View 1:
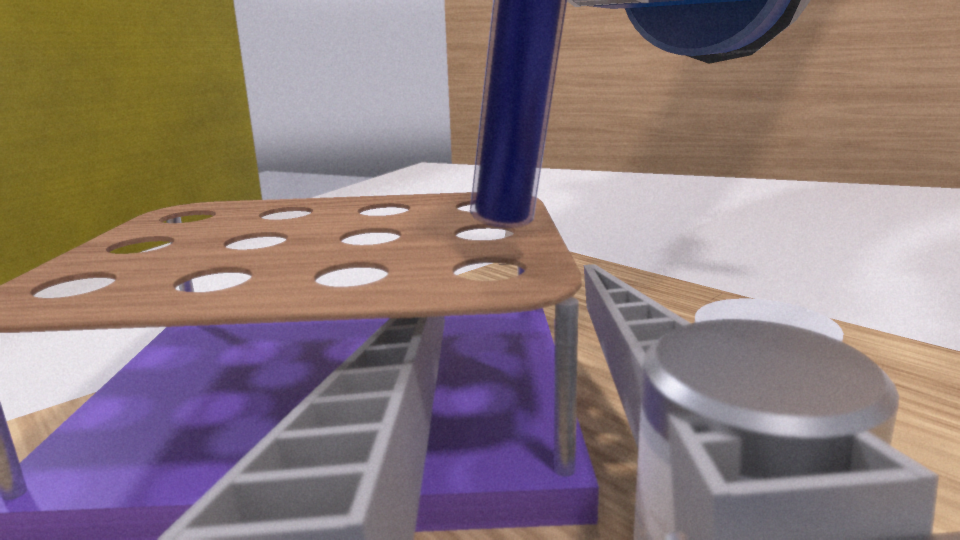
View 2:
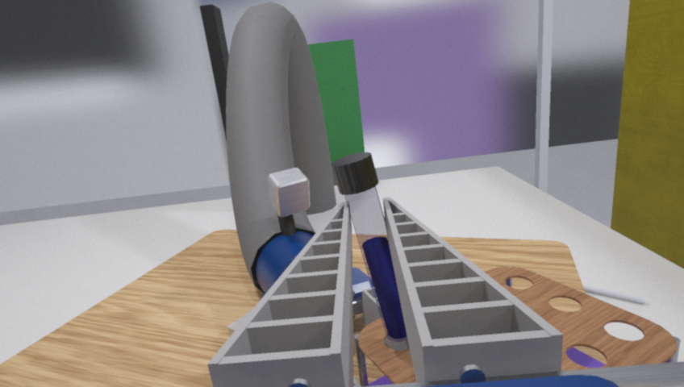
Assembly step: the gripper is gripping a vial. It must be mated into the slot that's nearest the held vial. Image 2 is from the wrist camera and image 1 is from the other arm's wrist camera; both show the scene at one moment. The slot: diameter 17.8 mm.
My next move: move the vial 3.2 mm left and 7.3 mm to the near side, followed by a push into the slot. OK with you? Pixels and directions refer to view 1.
No. Swing the vial's back end 8° left and 4° to the far side, pivoting on its bottom. Then make that move, and guide it straight in.
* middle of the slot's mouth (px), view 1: [489, 268]
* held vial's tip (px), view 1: [501, 217]
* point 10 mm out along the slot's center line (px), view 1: [488, 228]
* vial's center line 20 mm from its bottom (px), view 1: [511, 137]
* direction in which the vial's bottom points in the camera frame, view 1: [-0.11, 0.91, 0.39]
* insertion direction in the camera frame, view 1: [0.03, 0.95, 0.32]
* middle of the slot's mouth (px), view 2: [399, 340]
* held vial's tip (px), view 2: [400, 332]
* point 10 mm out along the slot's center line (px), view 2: [397, 324]
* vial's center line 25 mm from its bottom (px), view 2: [389, 293]
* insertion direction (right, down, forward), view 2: [0.11, 0.95, 0.29]
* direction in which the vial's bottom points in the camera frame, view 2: [0.27, 0.92, 0.28]
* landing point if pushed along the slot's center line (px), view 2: [401, 349]
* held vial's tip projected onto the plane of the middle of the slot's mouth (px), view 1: [502, 258]
